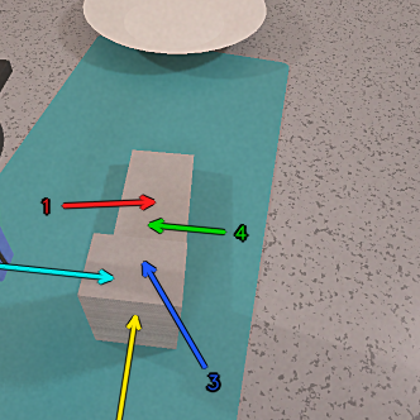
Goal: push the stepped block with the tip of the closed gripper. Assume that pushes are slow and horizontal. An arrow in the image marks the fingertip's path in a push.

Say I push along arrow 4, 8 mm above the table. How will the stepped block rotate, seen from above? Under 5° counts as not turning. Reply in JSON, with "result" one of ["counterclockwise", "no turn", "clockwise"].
{"result": "counterclockwise"}
